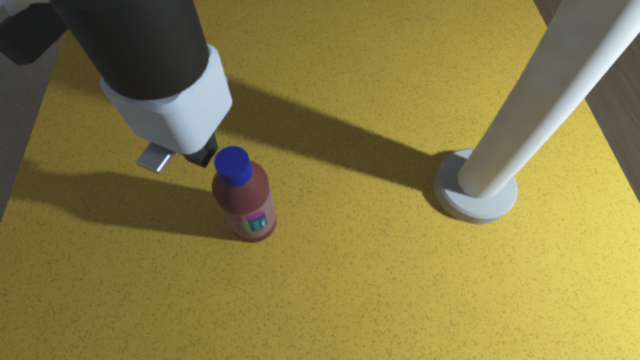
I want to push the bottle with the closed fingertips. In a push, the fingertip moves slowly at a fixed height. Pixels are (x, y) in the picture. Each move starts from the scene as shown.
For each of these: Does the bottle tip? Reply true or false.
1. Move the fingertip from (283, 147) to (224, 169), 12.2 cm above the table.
true
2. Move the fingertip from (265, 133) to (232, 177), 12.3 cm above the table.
true
